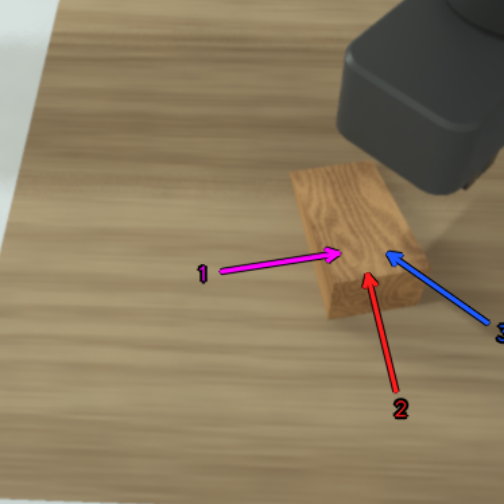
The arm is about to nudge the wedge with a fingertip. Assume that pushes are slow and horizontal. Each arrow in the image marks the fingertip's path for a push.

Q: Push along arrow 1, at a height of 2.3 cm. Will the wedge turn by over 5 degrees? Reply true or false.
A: true
